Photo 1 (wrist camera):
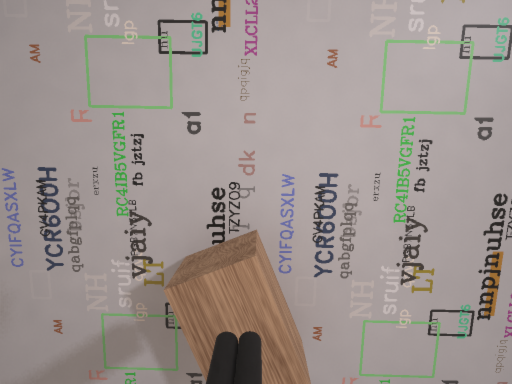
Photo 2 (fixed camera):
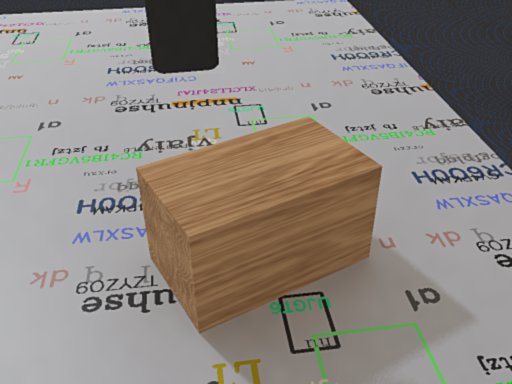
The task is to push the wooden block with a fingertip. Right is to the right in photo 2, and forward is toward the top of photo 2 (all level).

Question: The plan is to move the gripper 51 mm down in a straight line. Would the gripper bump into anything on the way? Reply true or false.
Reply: true
